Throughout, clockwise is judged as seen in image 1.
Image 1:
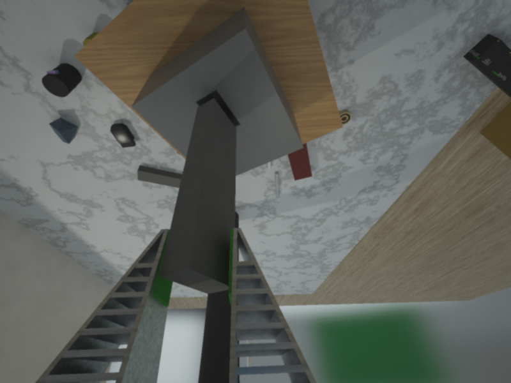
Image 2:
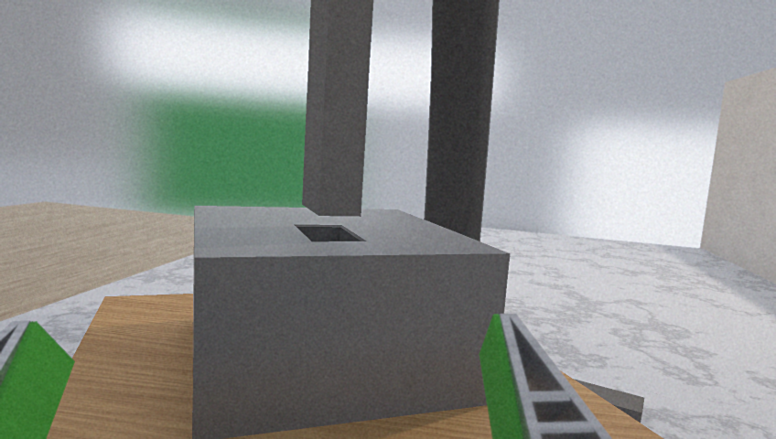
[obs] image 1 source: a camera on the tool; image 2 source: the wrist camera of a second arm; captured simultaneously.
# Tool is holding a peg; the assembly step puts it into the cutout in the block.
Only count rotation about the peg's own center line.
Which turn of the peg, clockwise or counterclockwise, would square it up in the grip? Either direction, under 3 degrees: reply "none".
Clockwise
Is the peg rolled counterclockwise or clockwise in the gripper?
Counterclockwise
